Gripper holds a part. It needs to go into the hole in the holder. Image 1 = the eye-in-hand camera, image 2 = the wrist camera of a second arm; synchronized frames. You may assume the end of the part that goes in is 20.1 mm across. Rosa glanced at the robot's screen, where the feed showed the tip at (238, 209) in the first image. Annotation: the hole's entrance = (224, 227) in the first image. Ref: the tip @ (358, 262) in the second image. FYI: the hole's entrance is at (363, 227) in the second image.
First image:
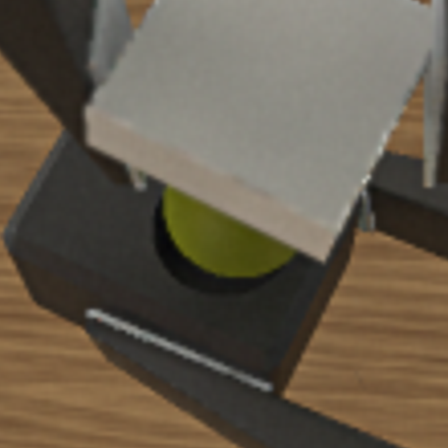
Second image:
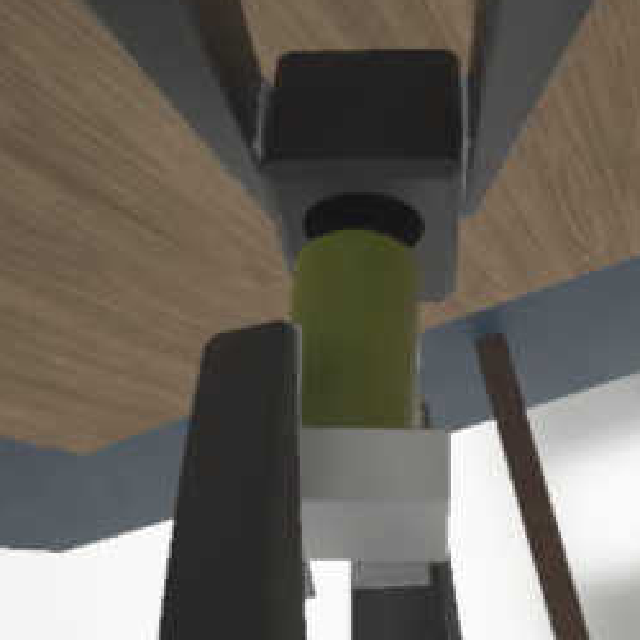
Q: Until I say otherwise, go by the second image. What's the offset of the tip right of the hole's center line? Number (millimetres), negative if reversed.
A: -0.5
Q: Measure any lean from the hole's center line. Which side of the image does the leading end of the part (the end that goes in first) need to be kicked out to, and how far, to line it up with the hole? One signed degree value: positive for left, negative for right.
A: 2°
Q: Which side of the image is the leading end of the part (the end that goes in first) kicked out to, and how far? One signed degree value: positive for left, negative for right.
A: -2°
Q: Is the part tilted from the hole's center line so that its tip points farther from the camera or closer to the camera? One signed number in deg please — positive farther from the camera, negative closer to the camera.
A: 5
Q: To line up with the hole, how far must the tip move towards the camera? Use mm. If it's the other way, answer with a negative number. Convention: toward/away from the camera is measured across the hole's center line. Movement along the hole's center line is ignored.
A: -2.1
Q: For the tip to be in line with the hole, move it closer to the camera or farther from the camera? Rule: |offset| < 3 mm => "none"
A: none
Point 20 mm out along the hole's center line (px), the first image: (222, 169)
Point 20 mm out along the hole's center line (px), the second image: (359, 335)
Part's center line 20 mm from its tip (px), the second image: (351, 372)
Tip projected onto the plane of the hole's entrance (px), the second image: (360, 220)
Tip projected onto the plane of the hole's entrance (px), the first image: (238, 231)
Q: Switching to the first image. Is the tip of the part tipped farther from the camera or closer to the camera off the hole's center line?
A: Farther
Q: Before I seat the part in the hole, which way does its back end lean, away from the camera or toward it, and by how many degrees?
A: Toward the camera, by 2 degrees.
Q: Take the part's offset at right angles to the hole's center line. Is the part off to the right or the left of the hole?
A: It's off to the right.
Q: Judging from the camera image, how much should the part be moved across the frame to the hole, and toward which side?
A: 2.0 mm toward the left
